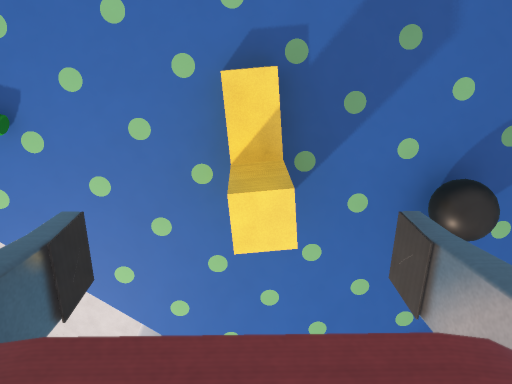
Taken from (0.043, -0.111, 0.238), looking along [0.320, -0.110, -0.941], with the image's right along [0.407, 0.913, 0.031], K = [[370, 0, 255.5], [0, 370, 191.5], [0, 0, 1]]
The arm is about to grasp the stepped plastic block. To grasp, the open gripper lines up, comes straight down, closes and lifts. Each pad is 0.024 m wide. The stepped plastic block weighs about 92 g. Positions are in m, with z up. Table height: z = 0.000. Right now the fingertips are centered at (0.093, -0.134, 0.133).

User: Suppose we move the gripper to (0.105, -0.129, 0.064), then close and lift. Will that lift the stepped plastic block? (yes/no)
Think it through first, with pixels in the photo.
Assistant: Open fingertips: (165, 196) and (356, 197)
Their height above the table: 0.064 m
Way in: clear.
The fingers overlap it by 0.005 m from their tips.
Width at the pads: 0.034 m
Once gripped, the pads press on it head-on.
Weight: about 92 g
Center of mass: (258, 175), 0.002 m horizontally from the middle of where it's gripped
The pads can hold that.
Answer: yes
